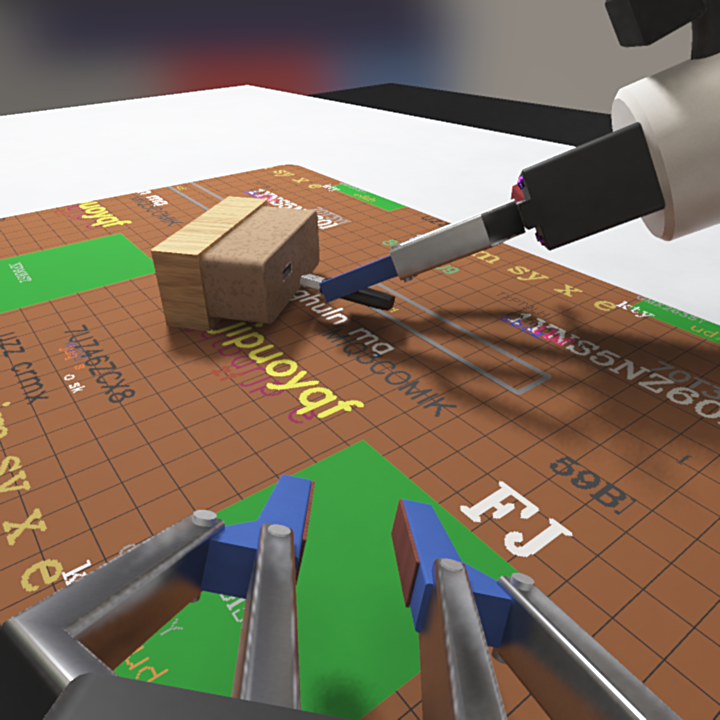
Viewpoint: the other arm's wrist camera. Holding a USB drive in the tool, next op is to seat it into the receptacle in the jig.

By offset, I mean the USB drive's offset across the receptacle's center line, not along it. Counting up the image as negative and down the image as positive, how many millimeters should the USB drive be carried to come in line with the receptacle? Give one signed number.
-3 mm

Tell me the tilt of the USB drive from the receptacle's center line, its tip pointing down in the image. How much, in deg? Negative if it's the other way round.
-9

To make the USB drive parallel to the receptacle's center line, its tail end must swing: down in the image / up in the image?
up

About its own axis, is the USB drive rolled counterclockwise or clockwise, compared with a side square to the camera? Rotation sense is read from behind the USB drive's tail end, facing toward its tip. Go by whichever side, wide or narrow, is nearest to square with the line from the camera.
counterclockwise

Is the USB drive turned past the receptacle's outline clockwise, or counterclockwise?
clockwise

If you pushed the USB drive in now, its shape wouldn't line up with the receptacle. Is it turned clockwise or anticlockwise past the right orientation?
It's turned clockwise past it.

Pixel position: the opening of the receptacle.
[286, 271]

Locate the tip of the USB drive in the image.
[304, 279]

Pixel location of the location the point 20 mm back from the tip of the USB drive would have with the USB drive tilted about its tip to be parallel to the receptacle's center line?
[340, 282]

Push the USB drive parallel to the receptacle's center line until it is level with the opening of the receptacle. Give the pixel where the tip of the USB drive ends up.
[286, 277]

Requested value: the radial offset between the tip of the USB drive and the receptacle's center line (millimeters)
3
